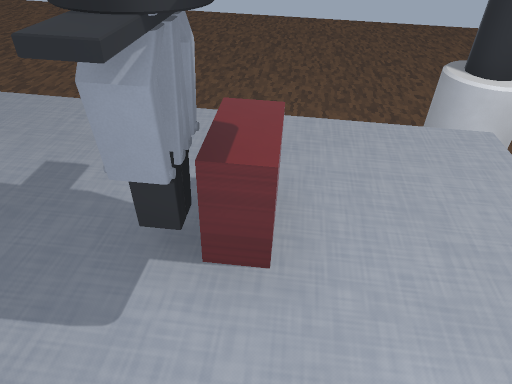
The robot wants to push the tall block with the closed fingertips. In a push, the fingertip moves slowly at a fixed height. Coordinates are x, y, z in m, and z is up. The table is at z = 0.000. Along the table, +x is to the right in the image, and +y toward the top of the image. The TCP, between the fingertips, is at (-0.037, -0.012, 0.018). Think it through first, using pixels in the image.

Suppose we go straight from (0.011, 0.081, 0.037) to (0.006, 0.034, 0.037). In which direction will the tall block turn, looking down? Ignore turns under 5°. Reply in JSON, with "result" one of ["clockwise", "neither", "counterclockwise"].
Center of mass: (245, 178)
Path: (260, 107) to (252, 139)
The line of the push goes through the center of mass.
That leaves almost no lever to turn it.
Answer: {"result": "neither"}
